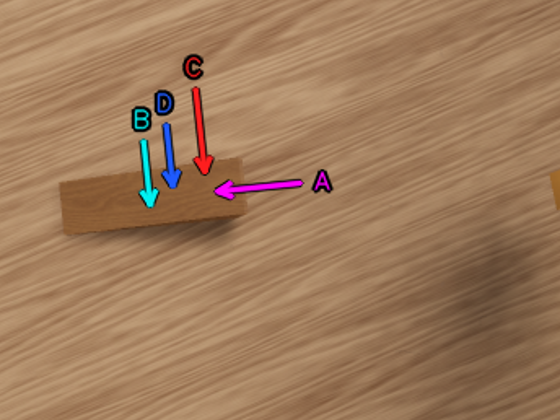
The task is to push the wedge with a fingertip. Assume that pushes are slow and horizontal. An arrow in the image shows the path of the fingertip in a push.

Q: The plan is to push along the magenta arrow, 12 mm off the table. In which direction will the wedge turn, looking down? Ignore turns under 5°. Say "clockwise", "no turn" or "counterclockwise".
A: no turn
